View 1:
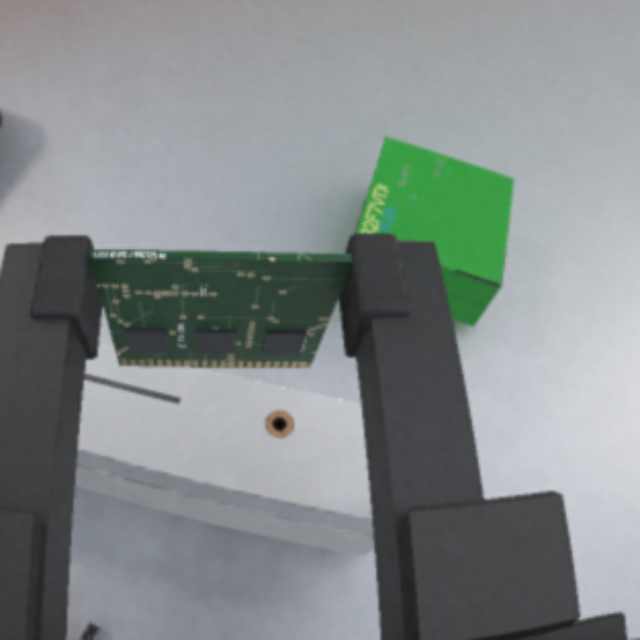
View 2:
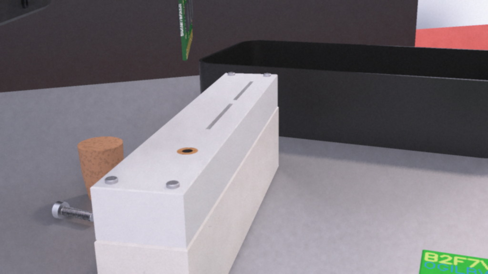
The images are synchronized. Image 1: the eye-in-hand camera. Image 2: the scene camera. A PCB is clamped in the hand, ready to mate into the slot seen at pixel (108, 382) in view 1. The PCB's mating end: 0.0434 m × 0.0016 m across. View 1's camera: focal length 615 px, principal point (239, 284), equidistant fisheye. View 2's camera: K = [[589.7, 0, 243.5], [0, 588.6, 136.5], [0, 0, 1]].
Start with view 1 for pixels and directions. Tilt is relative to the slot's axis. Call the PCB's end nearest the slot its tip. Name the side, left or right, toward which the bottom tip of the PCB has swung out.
left
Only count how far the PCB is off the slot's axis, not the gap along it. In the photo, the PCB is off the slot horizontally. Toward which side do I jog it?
The left side
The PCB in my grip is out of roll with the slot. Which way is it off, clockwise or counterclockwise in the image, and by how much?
Counterclockwise, by 15°.
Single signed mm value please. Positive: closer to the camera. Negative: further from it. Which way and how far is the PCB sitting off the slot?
20.2
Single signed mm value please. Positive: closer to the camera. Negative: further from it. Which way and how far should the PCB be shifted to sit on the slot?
-20.2
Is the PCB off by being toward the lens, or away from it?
Toward the lens, 20.2 mm.
